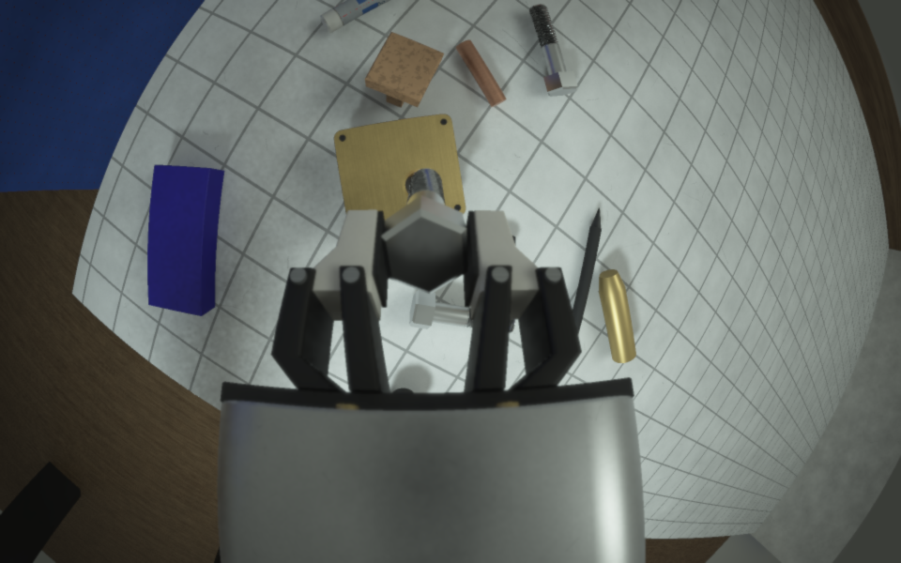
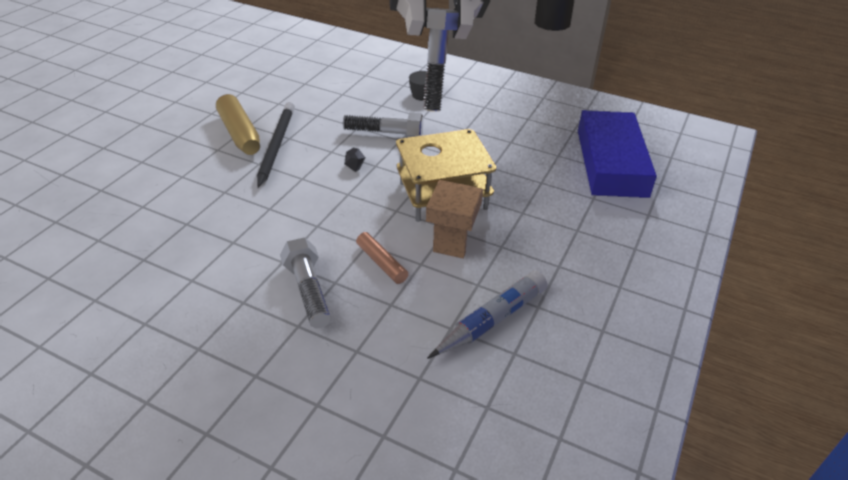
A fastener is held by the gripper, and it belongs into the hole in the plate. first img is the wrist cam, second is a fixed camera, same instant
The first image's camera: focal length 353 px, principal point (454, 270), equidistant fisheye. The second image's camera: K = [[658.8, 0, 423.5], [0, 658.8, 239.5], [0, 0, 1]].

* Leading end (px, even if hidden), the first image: (426, 182)
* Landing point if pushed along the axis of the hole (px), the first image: (418, 186)
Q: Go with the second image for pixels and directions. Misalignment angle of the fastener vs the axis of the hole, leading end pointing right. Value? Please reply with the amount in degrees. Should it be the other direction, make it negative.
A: -4
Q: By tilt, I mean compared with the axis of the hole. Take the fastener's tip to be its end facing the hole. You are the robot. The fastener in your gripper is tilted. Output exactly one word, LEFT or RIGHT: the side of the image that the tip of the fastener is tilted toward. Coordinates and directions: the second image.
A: LEFT
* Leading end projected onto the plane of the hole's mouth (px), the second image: (430, 148)
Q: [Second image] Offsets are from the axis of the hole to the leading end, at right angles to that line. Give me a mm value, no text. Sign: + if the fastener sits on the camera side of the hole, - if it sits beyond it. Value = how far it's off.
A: -1.0
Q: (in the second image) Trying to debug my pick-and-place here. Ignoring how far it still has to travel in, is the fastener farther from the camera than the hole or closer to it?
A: Farther
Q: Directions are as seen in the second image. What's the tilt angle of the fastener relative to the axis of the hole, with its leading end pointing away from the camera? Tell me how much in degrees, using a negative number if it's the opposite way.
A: -20
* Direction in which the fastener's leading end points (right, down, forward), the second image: [-0.09, 0.92, 0.38]
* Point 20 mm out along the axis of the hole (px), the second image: (431, 129)
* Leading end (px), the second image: (432, 109)
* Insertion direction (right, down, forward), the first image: [-0.19, -0.18, 0.96]
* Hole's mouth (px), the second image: (431, 149)
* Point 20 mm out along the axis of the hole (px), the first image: (422, 182)
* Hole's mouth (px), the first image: (418, 184)
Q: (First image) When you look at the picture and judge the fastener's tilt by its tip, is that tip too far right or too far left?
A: The tip is too far right.
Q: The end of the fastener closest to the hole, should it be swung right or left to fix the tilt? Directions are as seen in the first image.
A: It should be swung left.
